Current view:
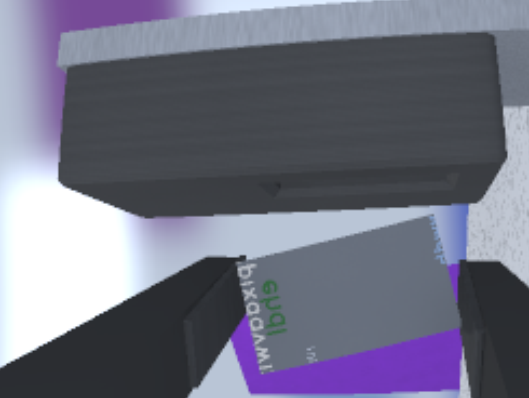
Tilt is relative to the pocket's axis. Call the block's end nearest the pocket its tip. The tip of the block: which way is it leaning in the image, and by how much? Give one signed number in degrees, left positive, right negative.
12°
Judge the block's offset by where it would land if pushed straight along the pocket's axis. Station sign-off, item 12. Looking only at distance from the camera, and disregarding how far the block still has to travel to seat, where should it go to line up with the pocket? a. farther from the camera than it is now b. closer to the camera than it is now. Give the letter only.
a
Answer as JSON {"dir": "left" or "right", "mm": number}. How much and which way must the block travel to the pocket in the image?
{"dir": "right", "mm": 5.5}
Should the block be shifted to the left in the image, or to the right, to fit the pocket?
It should be shifted to the right.
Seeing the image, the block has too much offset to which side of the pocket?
The left
